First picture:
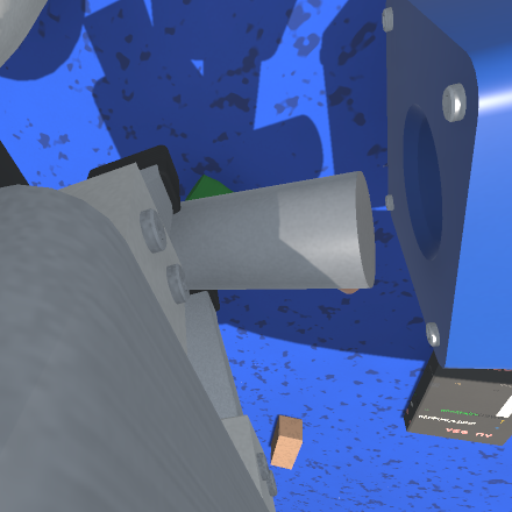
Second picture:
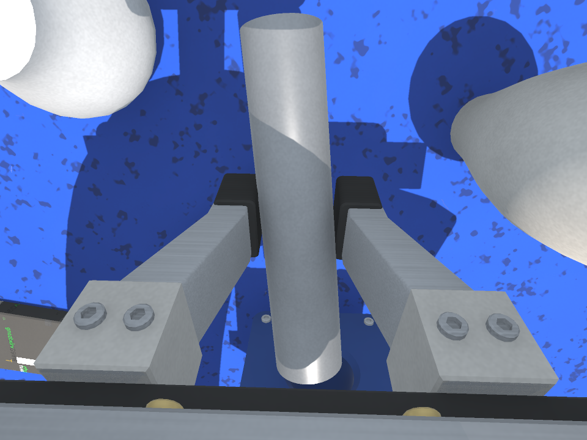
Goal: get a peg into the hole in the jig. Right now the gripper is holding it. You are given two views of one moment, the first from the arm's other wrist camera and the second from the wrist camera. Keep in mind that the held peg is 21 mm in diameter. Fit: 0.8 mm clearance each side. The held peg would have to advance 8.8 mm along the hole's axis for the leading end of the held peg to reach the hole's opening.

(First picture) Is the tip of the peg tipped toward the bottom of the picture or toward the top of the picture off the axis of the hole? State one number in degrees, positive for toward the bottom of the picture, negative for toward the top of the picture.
1
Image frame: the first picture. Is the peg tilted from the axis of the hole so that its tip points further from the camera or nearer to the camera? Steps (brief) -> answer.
If it were straight, the peg would be seen about 86° from end-on
It's seen about 97° from end-on
Its tail end leans 97 - 86 = 11° further from the camera, so its tip points nearer to the camera
Final answer: nearer
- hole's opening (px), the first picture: [419, 183]
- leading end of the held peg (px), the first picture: [366, 229]
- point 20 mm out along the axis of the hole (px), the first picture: [296, 202]
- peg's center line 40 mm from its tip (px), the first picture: [179, 246]
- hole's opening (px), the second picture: [321, 369]
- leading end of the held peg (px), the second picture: [309, 361]
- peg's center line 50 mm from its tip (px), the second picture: [296, 209]
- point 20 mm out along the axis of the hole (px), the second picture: [324, 323]
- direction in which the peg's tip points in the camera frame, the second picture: [0.08, 0.97, 0.23]
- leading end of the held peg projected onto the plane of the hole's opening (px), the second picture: [308, 380]
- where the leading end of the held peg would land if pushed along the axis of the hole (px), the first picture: [425, 222]
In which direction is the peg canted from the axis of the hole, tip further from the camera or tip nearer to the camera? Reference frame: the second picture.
nearer
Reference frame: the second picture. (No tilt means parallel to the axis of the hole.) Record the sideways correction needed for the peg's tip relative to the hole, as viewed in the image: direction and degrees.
Left, 7°
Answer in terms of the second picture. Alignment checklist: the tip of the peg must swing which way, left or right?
left
